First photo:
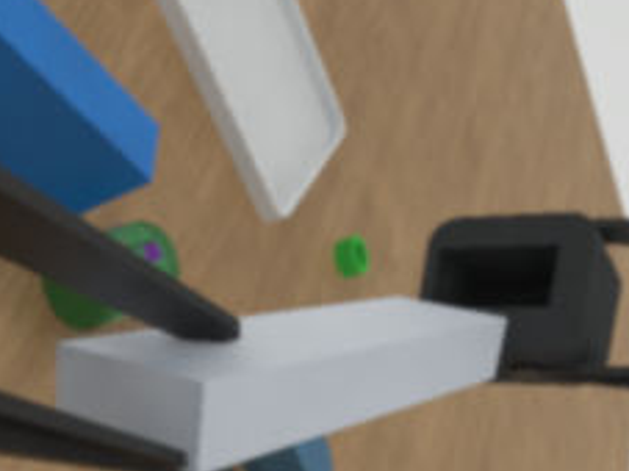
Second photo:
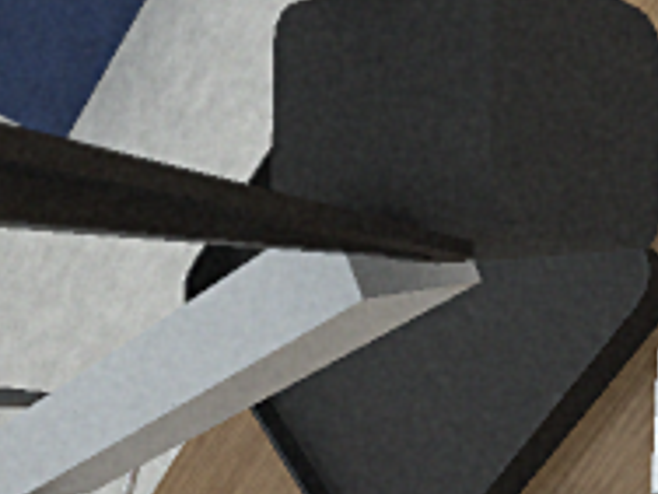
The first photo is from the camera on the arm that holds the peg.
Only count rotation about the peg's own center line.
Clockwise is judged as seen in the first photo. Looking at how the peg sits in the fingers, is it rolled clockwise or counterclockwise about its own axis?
Clockwise

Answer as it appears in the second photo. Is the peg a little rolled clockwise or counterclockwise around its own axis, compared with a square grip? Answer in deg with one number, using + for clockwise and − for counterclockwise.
-19

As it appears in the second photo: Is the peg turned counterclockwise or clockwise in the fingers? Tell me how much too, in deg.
19° counterclockwise
